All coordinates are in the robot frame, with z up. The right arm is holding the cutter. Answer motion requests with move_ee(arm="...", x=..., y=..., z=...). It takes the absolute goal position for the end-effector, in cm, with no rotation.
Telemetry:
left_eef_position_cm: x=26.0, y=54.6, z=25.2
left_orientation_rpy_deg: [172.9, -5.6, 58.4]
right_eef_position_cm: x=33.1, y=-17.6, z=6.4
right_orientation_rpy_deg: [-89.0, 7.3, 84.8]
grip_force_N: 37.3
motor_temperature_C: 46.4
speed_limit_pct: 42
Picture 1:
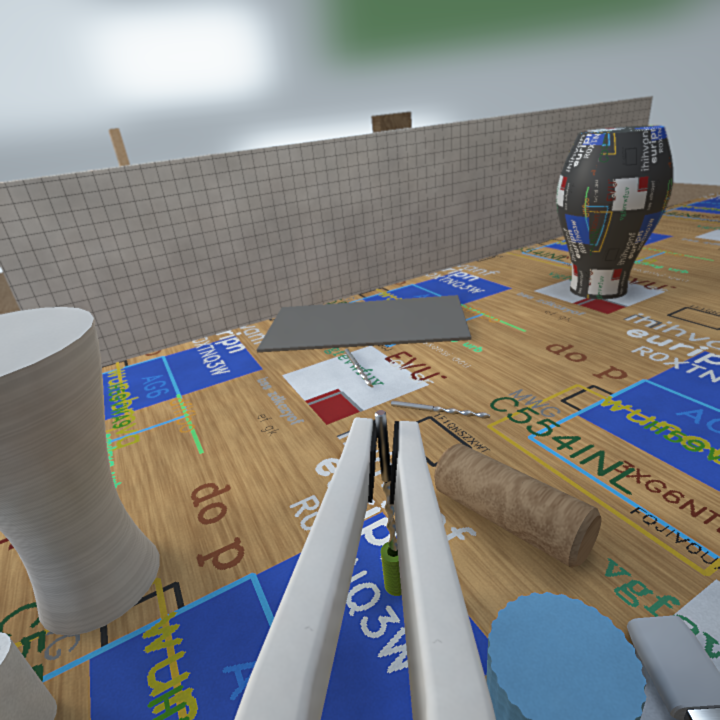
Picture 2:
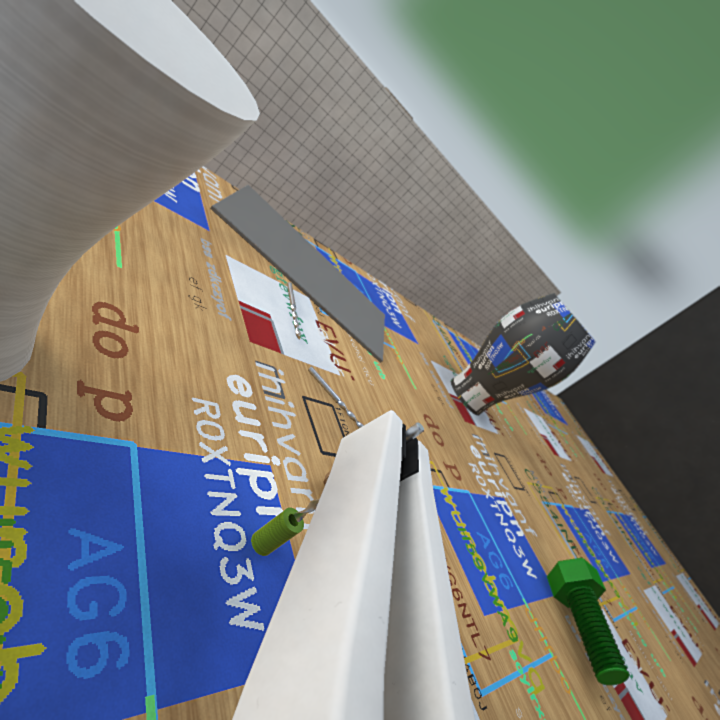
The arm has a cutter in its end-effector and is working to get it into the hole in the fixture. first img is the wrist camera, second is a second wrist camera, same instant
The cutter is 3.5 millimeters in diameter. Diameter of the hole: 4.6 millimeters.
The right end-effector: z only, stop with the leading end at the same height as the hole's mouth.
move_ee(arm="right", x=33.1, y=-17.6, z=6.2)
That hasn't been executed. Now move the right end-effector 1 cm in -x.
move_ee(arm="right", x=32.1, y=-17.6, z=6.4)
